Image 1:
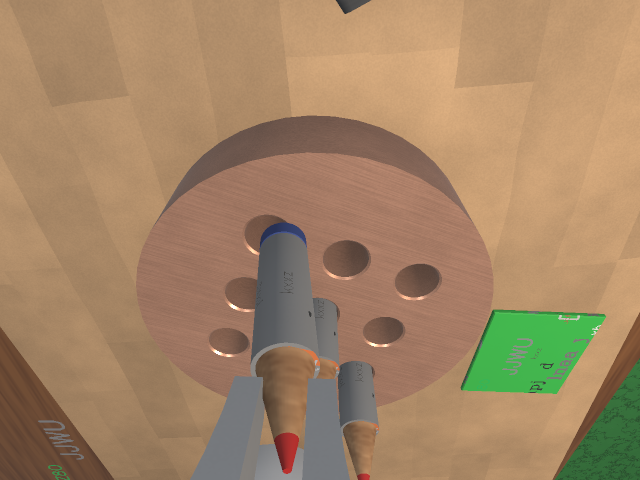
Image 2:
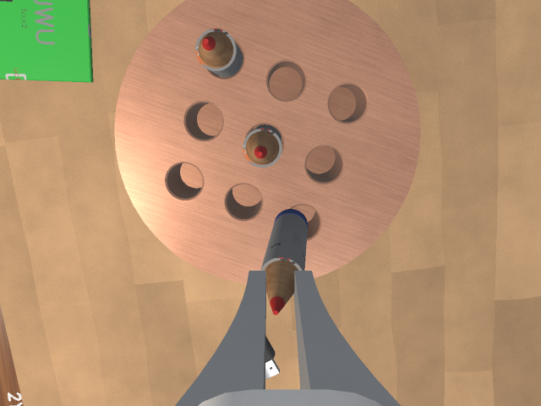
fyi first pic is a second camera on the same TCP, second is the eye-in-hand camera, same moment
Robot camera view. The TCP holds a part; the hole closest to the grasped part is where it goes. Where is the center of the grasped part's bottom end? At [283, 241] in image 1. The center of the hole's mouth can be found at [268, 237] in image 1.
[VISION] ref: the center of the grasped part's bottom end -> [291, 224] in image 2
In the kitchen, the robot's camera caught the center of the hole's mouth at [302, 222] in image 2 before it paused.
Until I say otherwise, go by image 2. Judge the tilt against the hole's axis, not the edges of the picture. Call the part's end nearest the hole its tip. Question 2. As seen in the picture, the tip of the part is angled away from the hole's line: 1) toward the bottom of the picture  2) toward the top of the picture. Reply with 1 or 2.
2

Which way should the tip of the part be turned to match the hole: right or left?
Left

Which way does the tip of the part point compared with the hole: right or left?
Right
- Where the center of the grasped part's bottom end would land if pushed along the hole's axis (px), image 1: [283, 237]
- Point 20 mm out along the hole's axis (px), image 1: [262, 269]
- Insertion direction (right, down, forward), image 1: [0.00, -0.58, 0.82]
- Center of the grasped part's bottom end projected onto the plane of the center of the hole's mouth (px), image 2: [290, 222]
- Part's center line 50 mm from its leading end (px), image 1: [284, 331]
